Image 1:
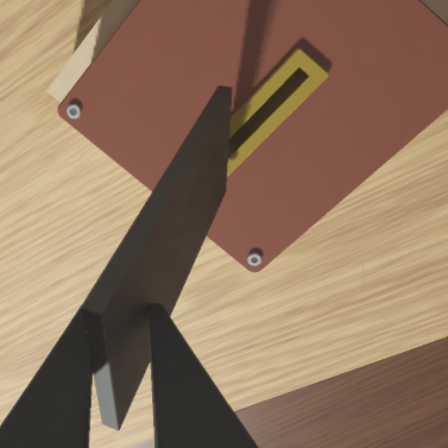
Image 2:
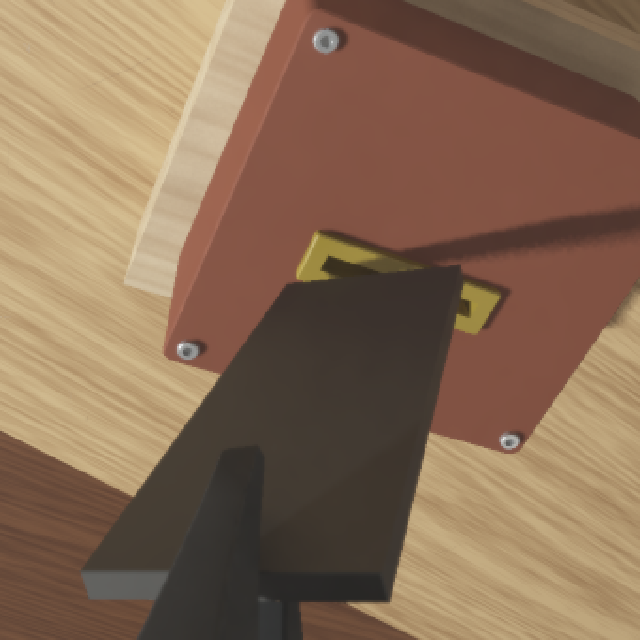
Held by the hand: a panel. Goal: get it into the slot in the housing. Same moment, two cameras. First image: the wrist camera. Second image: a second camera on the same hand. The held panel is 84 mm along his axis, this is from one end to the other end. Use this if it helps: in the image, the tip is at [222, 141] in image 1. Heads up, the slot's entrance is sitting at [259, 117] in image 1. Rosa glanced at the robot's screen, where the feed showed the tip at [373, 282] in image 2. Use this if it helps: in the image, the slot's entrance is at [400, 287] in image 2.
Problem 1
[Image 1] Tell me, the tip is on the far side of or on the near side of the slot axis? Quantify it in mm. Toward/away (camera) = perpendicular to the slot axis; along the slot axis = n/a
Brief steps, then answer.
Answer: Image 1: tip at [222, 141], slot at [259, 117]
Image 2: tip at [373, 282], slot at [400, 287]
Let g be the gap along the axis, d the offset away from image 1's camera, and s the offset to the right in image 1
s ≈ -11.9 mm
In image 1 it looks 4.5 mm out along the axis: 0.27 g + 0.95 d + 0.12 s = 4.5
In image 2 it looks -2.4 mm out along the axis: 0.6 g + 0.16 d + 0.78 s = -2.4
Solving: g = 10.6 mm, d = 3.2 mm
So: Far side, 3.2 mm

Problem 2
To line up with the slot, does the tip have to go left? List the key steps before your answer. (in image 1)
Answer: Tip at [222, 141], slot at [259, 117]
Gap along the axis ≈ 10.8 mm
Pushed straight in, it lands at [222, 131]
Its miss has a component of 38.0 px left
Scale that way ≈ 3.18 px/mm
Offset = 38.0 / 3.18 = 11.9 mm
So: No

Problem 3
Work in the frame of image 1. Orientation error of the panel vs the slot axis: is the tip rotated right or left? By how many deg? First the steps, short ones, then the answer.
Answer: Tip at [222, 141]
50 mm back along its center line: [165, 253]
If it were straight, that would be at [222, 213]
The difference has a component of 64.3 px left
At about 4.42 px/mm, that's 64.3 / 4.42 = 14.5 mm
Its back end leans asin(14.5 / 50) = 17° that way, so its tip points right
So: Right, 17°

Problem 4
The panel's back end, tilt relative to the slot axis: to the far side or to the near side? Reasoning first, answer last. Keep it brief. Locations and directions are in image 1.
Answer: Tip at [222, 141]
50 mm back along its center line: [165, 253]
If it were straight, that would be at [222, 213]
The difference has a component of 43.2 px to the far side
At about 3.97 px/mm, that's 43.2 / 3.97 = 10.9 mm
Its back end leans asin(10.9 / 50) = 13° that way, so its tip points to the near side
So: Far side

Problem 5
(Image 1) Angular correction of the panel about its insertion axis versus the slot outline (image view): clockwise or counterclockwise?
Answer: clockwise

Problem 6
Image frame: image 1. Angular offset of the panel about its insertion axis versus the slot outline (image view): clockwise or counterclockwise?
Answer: counterclockwise

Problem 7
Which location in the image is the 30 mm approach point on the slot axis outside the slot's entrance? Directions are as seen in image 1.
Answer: [266, 147]

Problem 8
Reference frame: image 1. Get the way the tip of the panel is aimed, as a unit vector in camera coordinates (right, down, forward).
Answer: [0.42, -0.55, 0.73]

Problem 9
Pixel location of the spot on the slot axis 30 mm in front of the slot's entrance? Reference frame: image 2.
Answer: [423, 377]

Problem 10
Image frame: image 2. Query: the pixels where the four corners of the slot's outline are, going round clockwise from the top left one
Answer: [327, 255], [478, 304], [470, 318], [320, 270]

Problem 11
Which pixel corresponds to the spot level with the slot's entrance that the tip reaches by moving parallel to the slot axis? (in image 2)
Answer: [367, 254]
